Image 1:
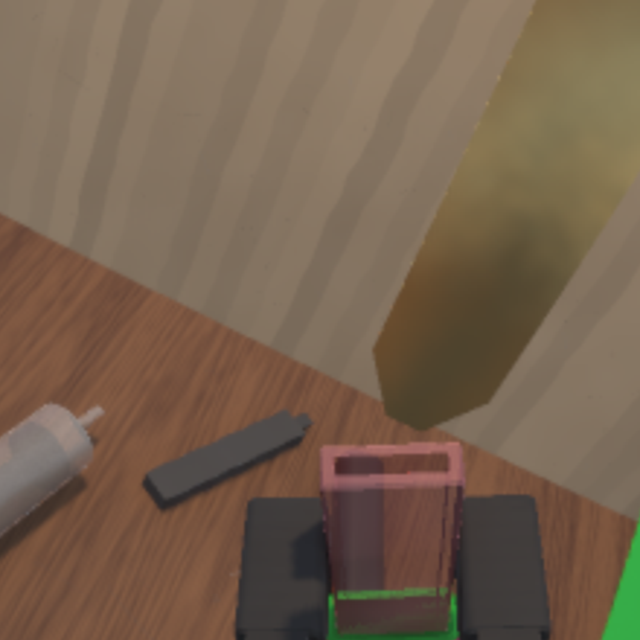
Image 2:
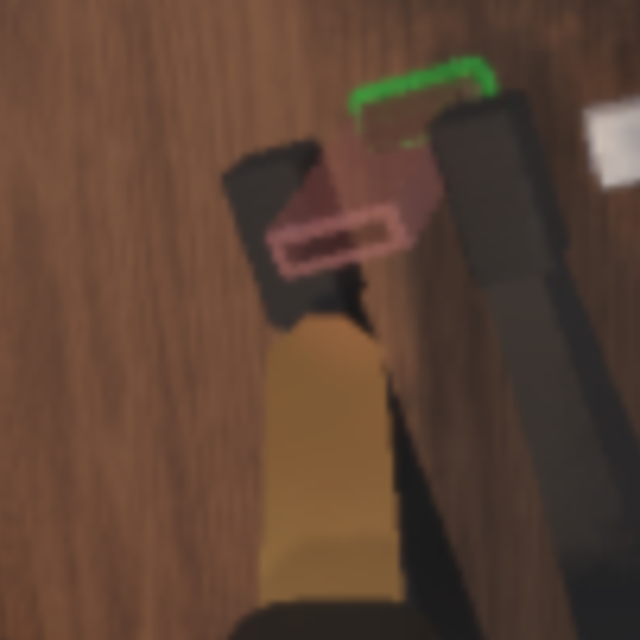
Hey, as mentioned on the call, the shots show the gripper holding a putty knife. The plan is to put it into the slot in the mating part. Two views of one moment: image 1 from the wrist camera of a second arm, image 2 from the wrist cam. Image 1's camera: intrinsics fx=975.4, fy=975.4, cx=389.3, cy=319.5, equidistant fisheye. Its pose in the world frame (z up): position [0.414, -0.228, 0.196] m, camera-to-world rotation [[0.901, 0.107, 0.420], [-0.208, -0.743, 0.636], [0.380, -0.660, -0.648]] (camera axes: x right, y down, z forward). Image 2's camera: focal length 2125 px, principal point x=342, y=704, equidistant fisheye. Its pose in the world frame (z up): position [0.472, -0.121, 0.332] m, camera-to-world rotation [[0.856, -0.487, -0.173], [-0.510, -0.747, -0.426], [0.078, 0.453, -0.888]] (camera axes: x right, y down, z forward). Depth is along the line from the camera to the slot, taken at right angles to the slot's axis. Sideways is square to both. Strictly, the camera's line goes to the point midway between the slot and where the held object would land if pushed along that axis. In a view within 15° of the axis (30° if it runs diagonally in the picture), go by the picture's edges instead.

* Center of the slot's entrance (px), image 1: x=391, y=464
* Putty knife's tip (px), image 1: x=404, y=421
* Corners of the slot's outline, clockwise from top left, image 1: x=333, y=456, x=448, y=452, x=450, y=471, x=333, y=475
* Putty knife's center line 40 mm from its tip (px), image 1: x=597, y=74
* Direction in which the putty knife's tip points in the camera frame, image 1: [-0.29, 0.61, 0.74]
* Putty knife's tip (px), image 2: x=324, y=320
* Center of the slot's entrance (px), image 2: x=336, y=243
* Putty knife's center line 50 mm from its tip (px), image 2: x=330, y=587
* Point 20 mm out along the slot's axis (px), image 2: x=278, y=332
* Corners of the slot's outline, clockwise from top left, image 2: x=280, y=246, x=384, y=219, x=392, y=240, x=289, y=266
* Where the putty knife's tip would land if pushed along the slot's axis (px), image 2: x=356, y=267
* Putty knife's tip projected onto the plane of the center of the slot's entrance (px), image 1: x=403, y=490

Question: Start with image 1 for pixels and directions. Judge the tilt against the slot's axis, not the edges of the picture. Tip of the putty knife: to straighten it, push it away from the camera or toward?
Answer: Toward

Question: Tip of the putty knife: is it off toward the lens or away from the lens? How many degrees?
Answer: Away from the lens, 1.8°

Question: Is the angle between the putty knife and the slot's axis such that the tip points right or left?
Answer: Left

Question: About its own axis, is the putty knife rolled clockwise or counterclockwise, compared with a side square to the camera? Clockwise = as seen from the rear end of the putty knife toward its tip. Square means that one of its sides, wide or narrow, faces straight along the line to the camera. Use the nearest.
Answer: Counterclockwise

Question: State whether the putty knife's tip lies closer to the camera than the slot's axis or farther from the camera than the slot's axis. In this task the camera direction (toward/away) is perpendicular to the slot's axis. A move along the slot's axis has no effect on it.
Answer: Closer

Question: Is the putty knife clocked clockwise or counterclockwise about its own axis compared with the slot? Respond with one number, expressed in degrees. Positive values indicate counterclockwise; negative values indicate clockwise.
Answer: -20.3

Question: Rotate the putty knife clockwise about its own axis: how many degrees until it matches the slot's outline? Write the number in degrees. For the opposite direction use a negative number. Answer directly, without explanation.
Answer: -20.3

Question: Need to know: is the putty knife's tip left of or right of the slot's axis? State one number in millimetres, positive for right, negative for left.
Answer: 1.2

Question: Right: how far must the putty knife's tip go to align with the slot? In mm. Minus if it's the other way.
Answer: -1.2

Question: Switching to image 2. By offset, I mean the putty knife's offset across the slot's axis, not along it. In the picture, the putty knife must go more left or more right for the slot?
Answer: More left

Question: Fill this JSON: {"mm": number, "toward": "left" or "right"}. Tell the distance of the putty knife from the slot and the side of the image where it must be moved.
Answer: {"mm": 3.1, "toward": "left"}
